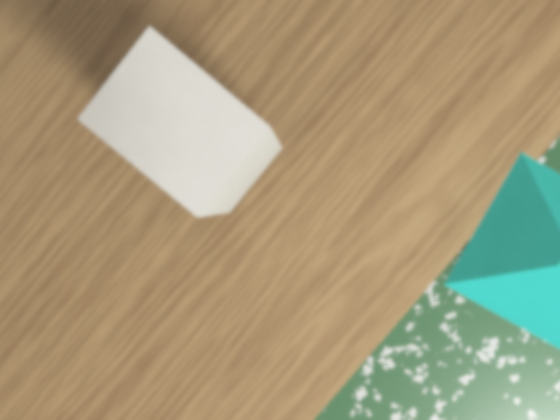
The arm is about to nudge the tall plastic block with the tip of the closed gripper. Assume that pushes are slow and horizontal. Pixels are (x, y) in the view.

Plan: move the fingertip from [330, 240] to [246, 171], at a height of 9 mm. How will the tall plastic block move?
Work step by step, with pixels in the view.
In the view, it goes mostly left.
The center of mass is at [196, 135]. Projected to the push's height, it's at [209, 142].
The push's line passes through the center of mass.
Pushing left, through the center of mass, slides it with almost no turn.
Answer: It slides along with almost no turn.
